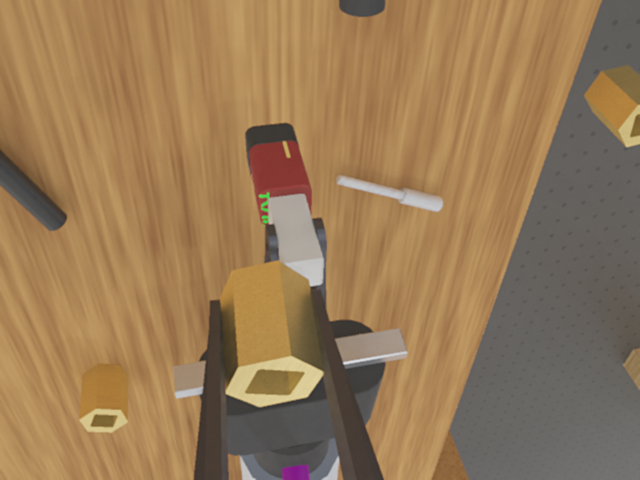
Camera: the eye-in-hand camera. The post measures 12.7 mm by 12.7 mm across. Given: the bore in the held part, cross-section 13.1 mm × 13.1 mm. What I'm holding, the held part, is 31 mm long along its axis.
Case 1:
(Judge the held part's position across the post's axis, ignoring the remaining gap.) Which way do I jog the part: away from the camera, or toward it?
away
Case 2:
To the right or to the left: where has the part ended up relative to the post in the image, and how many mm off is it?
To the left, 12 mm
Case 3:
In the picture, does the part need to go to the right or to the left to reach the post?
It needs to go to the right.
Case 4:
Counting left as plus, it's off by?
12 mm
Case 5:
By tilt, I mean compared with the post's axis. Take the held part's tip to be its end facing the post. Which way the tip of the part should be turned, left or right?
It should be turned to the left.
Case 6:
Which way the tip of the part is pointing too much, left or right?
It points too much to the right.
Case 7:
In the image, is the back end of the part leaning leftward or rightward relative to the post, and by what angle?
Leftward, 4°
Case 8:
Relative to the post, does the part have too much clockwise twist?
Yes.
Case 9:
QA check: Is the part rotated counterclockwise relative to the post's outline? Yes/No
No
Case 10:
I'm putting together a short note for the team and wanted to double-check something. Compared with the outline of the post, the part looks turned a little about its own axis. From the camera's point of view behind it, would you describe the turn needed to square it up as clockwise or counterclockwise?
Counterclockwise
